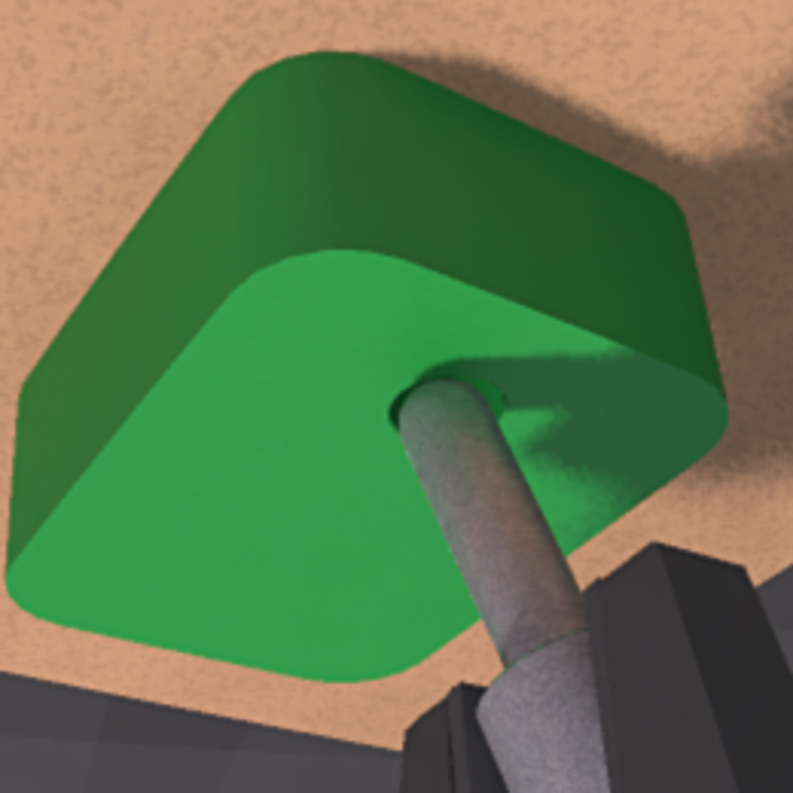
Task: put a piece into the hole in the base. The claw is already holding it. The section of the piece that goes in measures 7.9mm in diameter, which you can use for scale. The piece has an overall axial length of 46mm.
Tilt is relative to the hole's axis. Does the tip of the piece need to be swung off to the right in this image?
Yes.
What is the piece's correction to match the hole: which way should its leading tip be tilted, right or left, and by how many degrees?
Right, 16 degrees
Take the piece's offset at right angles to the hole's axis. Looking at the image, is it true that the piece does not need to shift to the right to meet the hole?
No
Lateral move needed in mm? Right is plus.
1.4 mm
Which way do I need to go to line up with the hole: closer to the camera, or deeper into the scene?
Deeper into the scene.
